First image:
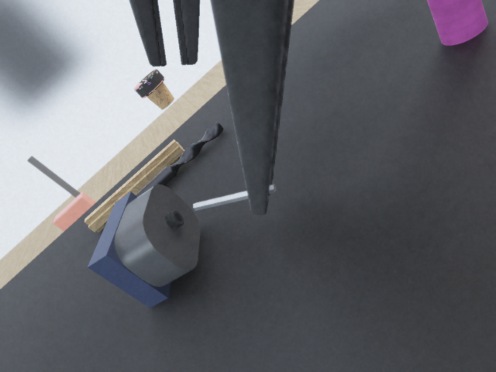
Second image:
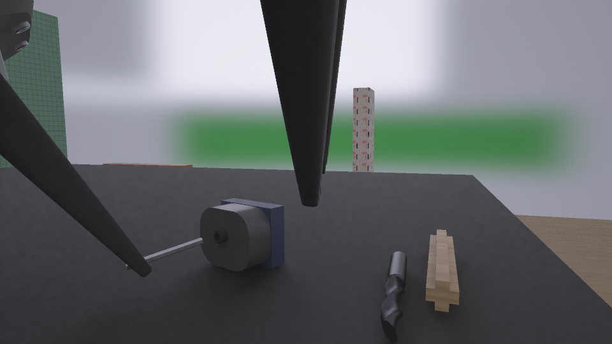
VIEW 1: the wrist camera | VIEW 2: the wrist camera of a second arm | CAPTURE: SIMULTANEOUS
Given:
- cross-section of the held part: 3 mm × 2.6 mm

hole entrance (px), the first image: (178, 217)
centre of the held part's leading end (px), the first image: (195, 206)
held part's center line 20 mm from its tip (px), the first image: (242, 195)
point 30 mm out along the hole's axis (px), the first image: (242, 176)
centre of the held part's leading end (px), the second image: (202, 240)
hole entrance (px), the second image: (217, 236)
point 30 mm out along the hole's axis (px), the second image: (158, 252)
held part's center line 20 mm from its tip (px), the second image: (157, 256)
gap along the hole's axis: 8.3 mm
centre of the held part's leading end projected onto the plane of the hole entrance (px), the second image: (216, 236)
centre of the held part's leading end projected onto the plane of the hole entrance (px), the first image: (178, 217)

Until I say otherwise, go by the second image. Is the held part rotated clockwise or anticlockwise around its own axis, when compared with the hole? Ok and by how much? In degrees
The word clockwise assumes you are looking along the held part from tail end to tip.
Hard to tell from this view: probably between 19 degrees clockwise and 17 degrees anticlockwise. A closer look or another angle would help.

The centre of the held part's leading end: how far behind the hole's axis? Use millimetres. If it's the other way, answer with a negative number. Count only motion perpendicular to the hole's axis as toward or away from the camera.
0.3

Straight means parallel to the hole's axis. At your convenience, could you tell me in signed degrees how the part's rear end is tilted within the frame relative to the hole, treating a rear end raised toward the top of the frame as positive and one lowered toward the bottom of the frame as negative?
-4°

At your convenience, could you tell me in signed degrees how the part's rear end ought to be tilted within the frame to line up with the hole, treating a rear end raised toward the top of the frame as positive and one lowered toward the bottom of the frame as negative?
+4°

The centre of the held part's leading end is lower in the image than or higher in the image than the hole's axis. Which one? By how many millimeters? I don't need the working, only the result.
higher, 0.2 mm

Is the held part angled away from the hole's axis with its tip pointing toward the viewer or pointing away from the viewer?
toward
